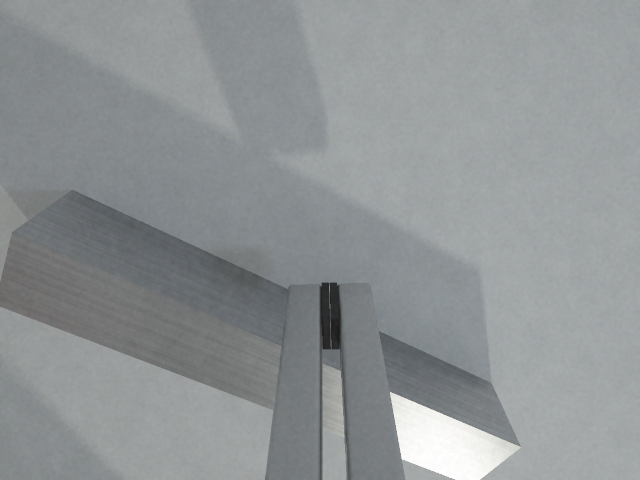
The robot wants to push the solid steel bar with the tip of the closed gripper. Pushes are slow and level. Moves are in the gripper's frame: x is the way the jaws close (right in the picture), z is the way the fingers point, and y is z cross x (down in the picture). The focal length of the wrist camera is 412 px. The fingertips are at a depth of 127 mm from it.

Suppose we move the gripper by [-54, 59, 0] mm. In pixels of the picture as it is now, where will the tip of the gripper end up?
[189, 426]

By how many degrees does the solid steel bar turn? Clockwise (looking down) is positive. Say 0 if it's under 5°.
-35
